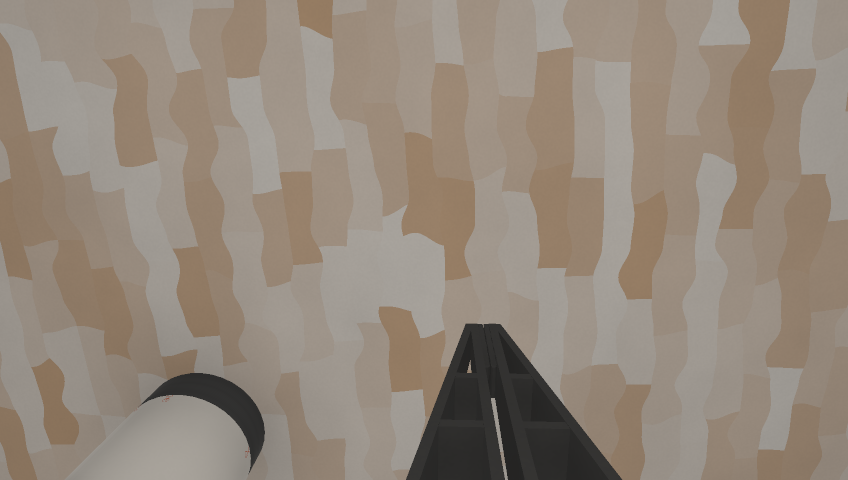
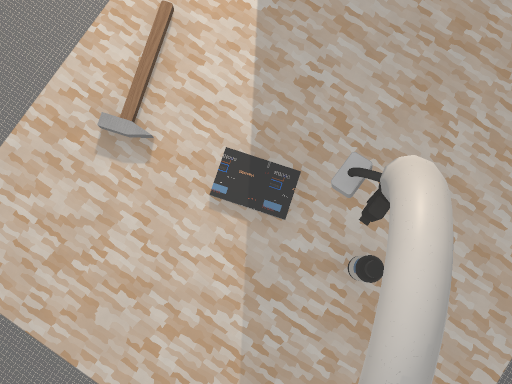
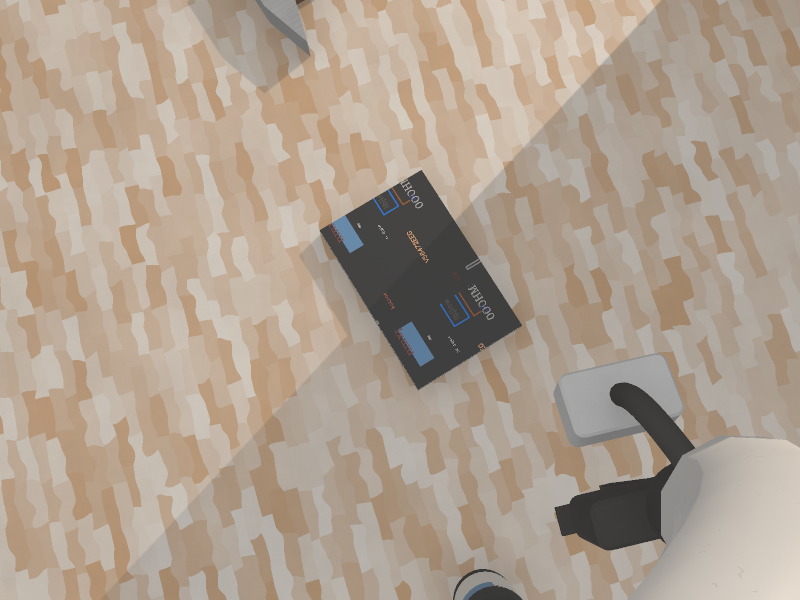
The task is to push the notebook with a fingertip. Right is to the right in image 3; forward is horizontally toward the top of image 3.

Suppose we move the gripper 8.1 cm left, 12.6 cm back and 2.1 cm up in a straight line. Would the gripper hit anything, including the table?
Yes.
